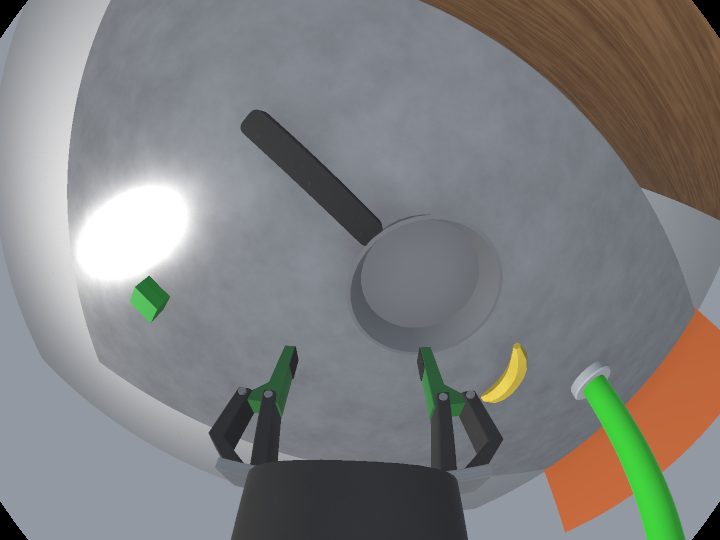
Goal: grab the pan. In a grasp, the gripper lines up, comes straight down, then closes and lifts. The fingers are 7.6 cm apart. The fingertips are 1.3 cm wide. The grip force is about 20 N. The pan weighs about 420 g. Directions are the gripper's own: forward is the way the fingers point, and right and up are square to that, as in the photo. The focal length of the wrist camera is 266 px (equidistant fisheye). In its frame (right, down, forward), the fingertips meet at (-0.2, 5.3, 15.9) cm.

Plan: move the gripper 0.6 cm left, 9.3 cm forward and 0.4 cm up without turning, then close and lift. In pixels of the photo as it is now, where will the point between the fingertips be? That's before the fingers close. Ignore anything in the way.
(353, 278)

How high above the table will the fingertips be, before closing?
1.4 cm

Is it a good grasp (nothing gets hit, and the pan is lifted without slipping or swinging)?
No
